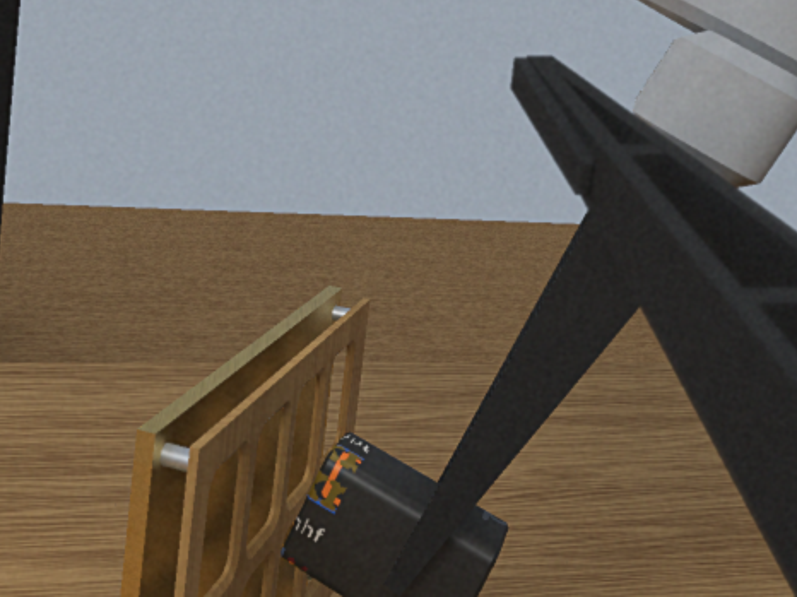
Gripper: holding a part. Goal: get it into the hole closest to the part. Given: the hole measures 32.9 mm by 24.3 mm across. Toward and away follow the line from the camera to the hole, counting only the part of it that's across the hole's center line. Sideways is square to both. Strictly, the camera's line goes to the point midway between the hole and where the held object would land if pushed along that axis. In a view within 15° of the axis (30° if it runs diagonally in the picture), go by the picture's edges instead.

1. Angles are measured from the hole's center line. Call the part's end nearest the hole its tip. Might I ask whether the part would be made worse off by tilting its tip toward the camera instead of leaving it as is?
Yes
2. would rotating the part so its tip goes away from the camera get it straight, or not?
yes
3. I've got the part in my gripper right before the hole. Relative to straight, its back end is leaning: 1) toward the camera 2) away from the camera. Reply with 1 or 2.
2
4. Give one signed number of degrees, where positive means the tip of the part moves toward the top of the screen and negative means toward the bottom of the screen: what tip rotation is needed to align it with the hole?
-16
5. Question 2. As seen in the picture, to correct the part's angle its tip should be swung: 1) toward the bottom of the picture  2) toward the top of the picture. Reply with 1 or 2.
1
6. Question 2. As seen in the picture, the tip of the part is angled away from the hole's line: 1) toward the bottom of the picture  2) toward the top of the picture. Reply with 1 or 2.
2
